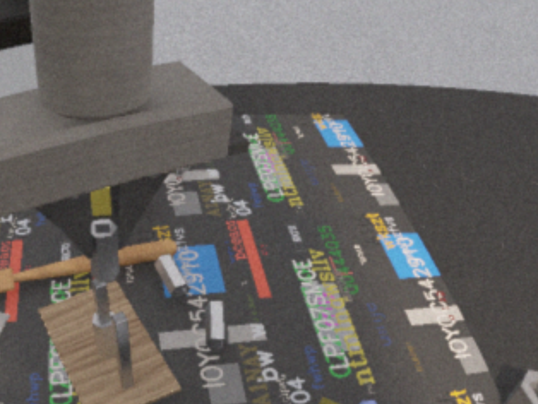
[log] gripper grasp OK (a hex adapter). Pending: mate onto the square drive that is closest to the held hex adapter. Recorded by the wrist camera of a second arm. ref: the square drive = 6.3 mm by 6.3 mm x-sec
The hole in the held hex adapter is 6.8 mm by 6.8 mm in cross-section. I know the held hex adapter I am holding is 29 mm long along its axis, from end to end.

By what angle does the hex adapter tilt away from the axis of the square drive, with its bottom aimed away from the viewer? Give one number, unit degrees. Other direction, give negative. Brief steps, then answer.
If it were straight, the hex adapter would be seen about 45° from end-on
It's seen about 46° from end-on
Its top leans 46 - 45 = 1° away from the viewer, so its bottom points toward the viewer
Final answer: -1

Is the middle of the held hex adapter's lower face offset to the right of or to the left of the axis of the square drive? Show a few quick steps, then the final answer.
Bottom at (105, 273), square drive at (98, 281)
Gap along the axis ≈ 10.6 mm
Pushed straight on, it lands at (107, 288)
Its miss has a component of 7.3 px to the right
Scale that way ≈ 2.01 px/mm
Offset = 7.3 / 2.01 = 3.6 mm
Final answer: right

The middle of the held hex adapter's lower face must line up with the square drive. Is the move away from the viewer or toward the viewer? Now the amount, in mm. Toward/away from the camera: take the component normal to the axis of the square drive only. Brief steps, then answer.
Bottom at (105, 273), square drive at (98, 281)
Gap along the axis ≈ 10.6 mm
Pushed straight on, it lands at (107, 288)
Its miss has a component of 7.8 px toward the viewer
Scale that way ≈ 1.45 px/mm
Offset = 7.8 / 1.45 = 5.4 mm
Final answer: 5.4 mm away

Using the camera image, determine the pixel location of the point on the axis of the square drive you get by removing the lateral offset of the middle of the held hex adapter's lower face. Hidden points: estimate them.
(96, 266)
